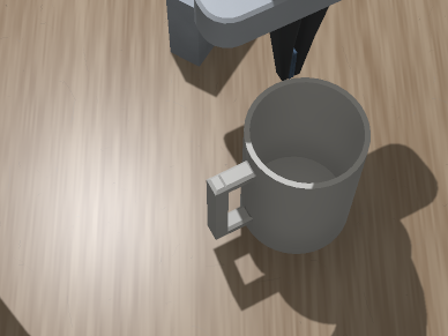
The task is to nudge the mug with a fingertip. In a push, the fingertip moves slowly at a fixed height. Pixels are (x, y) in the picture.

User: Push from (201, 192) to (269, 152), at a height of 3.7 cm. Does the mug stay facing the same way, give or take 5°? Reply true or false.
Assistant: false
